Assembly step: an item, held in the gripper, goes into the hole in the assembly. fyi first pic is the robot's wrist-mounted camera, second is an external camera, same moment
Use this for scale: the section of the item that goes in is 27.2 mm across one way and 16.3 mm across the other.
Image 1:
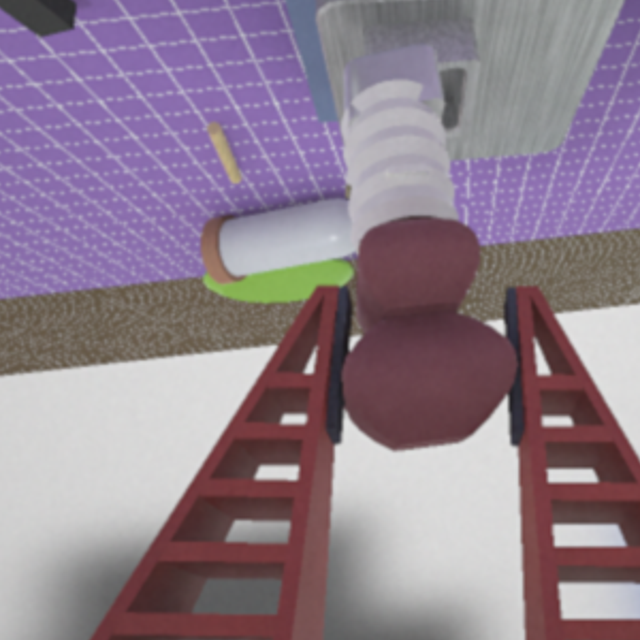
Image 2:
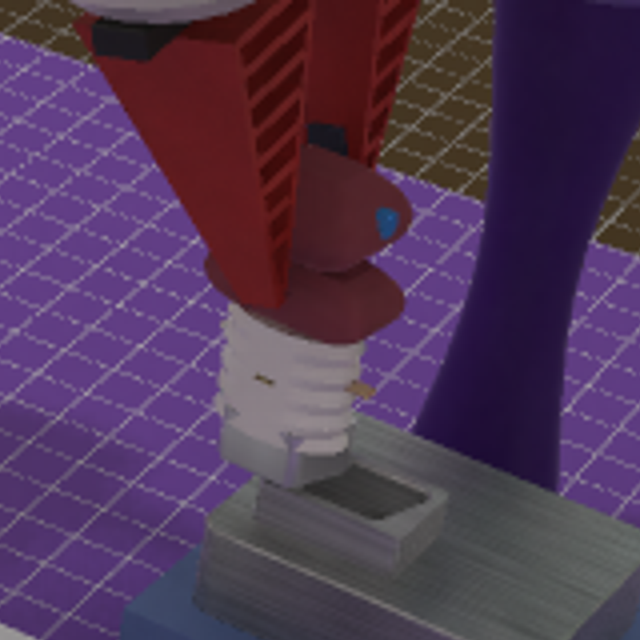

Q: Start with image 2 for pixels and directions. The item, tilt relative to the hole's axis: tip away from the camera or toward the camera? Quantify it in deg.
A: Toward, 2.0 degrees

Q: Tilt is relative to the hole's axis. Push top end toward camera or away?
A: toward

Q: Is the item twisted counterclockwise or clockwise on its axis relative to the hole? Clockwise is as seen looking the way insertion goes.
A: Clockwise
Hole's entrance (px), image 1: [422, 105]
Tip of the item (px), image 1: [386, 84]
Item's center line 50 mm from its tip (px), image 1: [418, 346]
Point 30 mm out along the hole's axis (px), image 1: [437, 239]
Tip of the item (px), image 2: [273, 459]
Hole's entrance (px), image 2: [354, 485]
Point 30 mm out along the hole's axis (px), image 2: [381, 357]
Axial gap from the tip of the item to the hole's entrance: 3.1 mm
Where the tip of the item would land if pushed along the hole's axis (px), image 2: [271, 472]
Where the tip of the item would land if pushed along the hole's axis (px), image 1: [385, 70]
